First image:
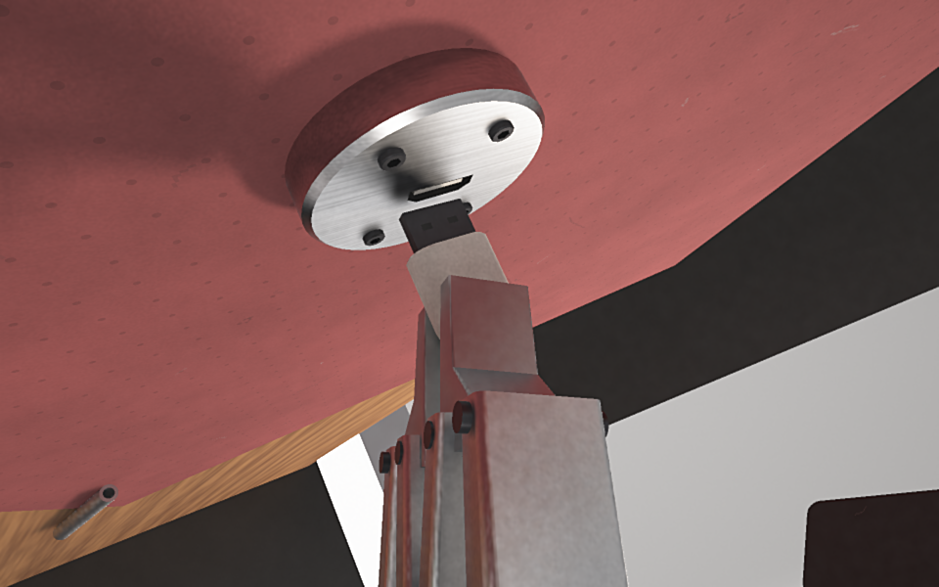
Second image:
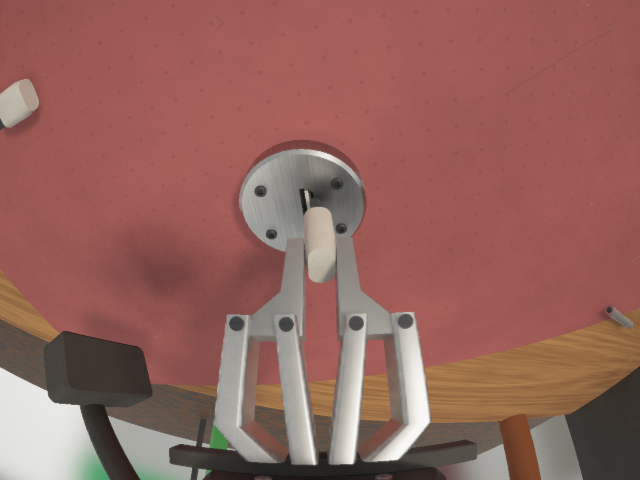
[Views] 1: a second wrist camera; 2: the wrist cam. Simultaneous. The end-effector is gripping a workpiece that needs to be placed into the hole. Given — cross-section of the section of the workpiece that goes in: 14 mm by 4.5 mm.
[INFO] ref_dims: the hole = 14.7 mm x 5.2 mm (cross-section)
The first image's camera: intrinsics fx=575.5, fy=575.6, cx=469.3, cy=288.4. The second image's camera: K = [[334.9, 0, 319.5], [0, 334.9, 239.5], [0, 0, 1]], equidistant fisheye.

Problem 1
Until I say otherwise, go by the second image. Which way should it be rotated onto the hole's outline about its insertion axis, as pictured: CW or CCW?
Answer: CCW
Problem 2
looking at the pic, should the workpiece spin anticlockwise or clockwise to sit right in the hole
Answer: anticlockwise
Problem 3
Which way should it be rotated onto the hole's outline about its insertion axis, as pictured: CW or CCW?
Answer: CCW
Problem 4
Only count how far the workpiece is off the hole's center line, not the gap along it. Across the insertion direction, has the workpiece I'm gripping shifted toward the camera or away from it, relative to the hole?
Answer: It has shifted away from the camera.
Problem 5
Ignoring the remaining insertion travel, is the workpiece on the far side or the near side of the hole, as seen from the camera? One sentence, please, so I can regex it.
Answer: It is on the far side.
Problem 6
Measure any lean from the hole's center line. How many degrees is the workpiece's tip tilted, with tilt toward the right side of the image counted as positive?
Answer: -4°
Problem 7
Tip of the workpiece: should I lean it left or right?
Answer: Right.
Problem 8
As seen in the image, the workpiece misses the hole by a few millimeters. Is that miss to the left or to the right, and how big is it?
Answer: To the right, 4 mm
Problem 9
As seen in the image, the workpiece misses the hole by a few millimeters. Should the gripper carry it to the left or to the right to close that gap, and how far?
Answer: To the left, 4 mm
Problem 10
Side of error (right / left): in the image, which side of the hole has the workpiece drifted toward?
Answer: Right
